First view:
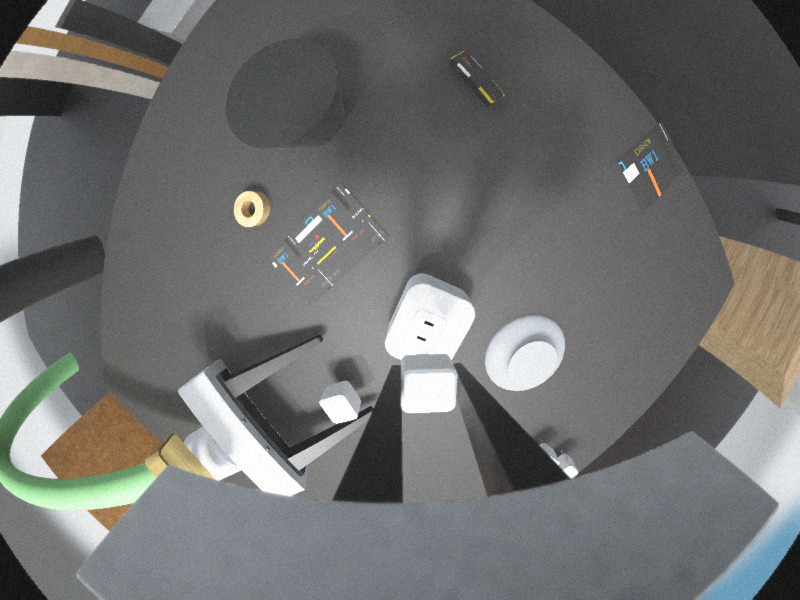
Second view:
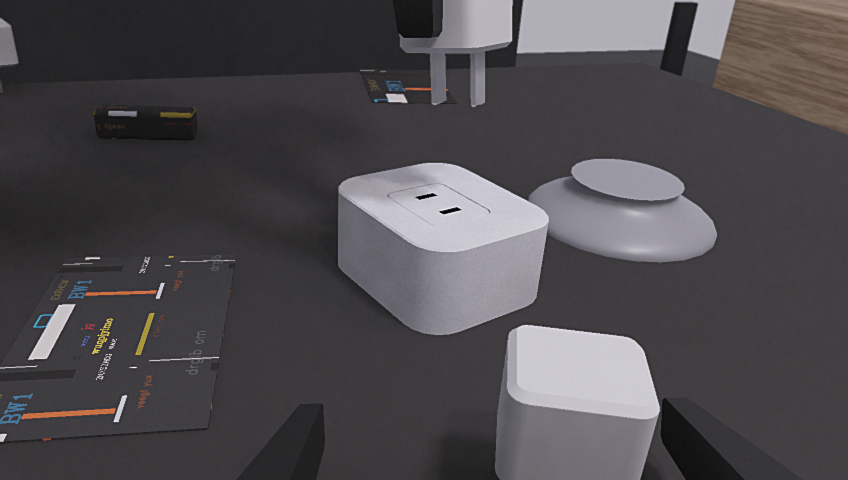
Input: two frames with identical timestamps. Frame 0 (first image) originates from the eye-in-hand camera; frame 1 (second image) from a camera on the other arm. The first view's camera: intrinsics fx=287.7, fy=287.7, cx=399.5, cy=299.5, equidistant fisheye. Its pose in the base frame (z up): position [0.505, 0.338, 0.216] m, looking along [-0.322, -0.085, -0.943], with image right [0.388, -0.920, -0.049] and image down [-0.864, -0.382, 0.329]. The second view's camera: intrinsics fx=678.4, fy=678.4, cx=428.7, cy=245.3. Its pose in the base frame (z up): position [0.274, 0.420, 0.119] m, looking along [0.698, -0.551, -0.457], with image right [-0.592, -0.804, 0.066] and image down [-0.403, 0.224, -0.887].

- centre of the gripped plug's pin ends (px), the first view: [423, 362]
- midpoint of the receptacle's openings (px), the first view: [425, 331]
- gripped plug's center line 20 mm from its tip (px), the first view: [426, 376]
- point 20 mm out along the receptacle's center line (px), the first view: [426, 344]
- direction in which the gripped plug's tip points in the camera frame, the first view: [0.00, -0.19, 0.98]
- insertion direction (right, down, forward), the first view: [0.05, -0.33, 0.94]
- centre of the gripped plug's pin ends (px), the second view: [458, 104]
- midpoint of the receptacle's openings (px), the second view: [438, 203]
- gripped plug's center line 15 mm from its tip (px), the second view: [457, 50]
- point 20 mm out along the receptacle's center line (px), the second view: [442, 143]
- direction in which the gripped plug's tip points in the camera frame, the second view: [0.03, 0.94, 0.35]
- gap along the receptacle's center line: 33.5 mm
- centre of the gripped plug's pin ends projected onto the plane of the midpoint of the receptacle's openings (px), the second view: [449, 209]
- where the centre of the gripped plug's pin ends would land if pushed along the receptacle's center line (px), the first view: [422, 337]
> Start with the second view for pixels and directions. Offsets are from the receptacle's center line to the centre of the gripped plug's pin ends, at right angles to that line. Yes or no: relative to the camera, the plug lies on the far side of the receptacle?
No
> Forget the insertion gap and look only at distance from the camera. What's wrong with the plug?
Too close to the camera.
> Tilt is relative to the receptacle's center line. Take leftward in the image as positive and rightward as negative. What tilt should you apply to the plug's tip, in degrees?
6°
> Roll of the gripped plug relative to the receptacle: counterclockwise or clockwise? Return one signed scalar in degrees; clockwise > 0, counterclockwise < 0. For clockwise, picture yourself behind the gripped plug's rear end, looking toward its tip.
-24
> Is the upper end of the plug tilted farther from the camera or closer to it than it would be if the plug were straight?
farther
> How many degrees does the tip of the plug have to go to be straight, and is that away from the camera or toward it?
7°, away from the camera
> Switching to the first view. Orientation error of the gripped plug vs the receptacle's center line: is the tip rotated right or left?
left
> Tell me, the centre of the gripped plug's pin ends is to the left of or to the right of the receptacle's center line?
left
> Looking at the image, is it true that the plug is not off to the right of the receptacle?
Yes
